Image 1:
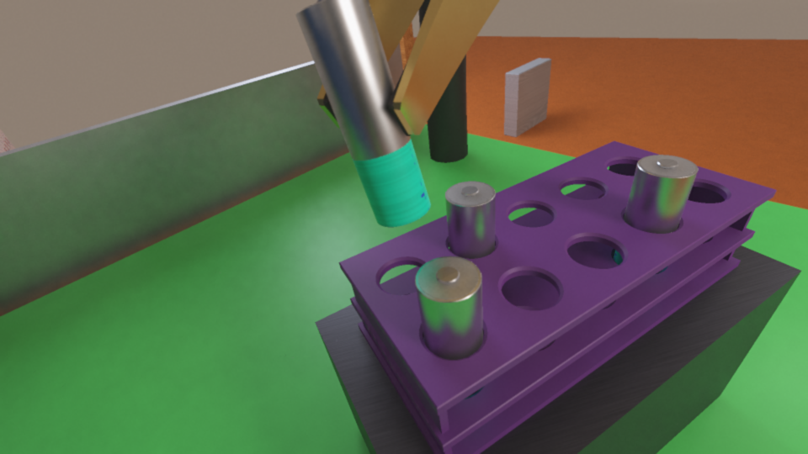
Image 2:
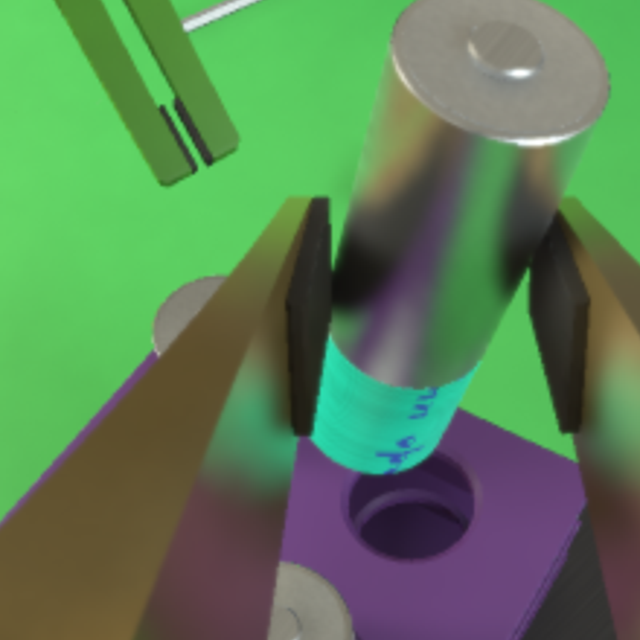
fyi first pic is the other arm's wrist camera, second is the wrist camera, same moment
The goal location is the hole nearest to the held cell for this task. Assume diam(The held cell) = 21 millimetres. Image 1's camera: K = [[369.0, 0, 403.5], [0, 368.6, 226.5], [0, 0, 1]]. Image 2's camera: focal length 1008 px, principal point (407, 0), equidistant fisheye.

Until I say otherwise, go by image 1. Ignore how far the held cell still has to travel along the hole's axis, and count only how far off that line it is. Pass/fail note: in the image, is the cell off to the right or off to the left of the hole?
Off to the right
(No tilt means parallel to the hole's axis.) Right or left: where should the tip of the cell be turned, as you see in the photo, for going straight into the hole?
left
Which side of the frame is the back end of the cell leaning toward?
Left
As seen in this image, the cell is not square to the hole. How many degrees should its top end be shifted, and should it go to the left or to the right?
9 degrees, to the right
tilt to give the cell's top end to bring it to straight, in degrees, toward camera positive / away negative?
+7°
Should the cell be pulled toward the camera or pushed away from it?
pushed
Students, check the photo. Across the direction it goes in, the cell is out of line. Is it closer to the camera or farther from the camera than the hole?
Closer
